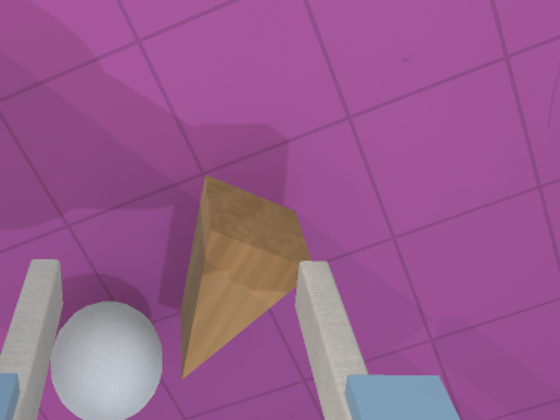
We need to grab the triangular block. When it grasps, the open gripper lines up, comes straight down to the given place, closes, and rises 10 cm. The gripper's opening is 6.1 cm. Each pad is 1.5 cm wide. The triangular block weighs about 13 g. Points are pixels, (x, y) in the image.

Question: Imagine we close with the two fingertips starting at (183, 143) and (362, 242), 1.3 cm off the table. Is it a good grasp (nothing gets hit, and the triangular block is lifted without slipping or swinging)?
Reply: No.
